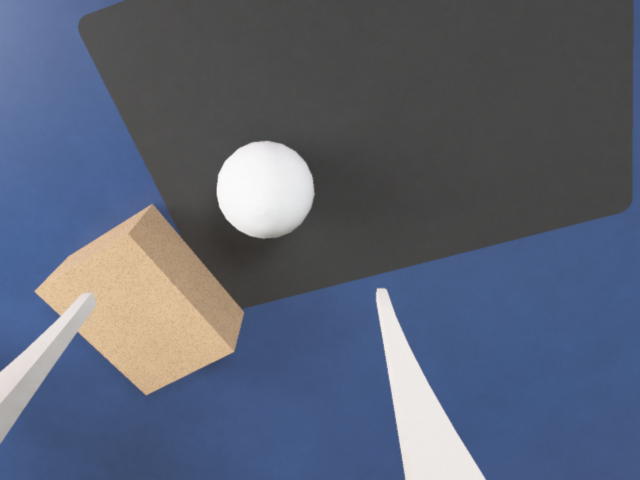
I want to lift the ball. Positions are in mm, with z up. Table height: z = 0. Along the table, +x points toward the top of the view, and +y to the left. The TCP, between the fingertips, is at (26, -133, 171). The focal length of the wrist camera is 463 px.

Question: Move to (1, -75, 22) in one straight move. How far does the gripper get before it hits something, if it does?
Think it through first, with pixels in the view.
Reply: Path of the gripper's tip: (235, 296) to (182, 187)
Height above the table: 171 mm to 22 mm
After 126 mm, a finger hits the ball at (265, 202).
Answer: About 126 mm

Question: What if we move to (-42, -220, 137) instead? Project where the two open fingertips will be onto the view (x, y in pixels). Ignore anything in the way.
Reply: (372, 387) and (567, 384)
